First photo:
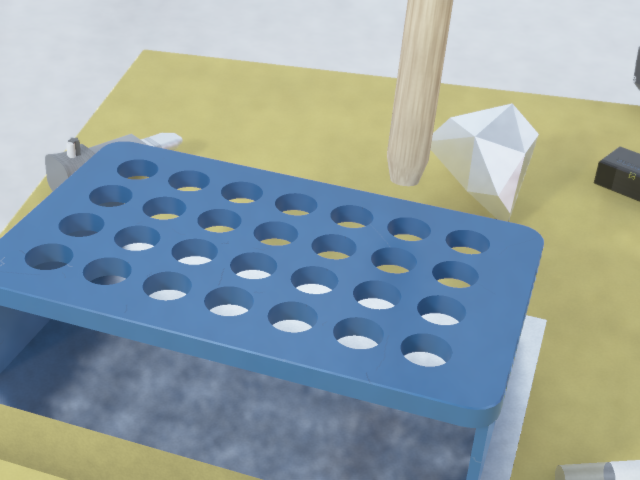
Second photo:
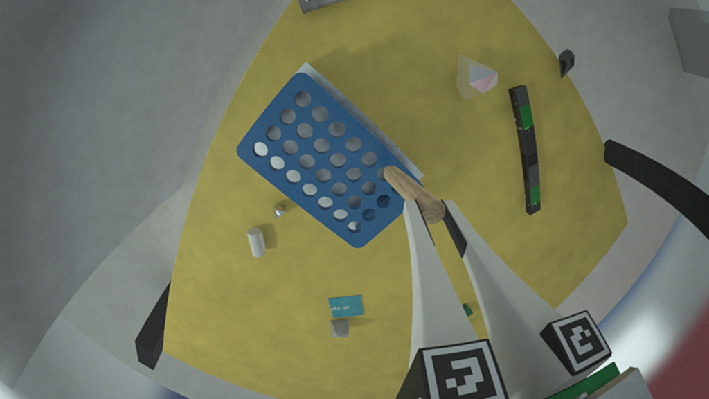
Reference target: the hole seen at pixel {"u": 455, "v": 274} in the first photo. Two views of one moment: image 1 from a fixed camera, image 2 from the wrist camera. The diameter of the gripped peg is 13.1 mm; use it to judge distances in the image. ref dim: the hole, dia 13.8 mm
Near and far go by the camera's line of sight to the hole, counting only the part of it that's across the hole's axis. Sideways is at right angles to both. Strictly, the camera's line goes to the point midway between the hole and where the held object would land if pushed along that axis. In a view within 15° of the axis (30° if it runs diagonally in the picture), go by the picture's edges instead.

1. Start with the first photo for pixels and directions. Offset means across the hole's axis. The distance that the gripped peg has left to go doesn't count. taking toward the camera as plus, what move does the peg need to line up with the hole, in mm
+28 mm
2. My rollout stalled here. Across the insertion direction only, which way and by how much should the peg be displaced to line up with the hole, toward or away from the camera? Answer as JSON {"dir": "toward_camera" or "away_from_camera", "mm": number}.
{"dir": "toward_camera", "mm": 28}
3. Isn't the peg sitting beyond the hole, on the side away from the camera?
Yes
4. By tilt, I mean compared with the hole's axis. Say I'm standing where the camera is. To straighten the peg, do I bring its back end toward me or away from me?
Toward
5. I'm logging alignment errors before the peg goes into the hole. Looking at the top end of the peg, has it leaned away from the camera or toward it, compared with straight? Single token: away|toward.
away
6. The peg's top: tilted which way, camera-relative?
Away from the camera.
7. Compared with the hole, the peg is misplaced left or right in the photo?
Left
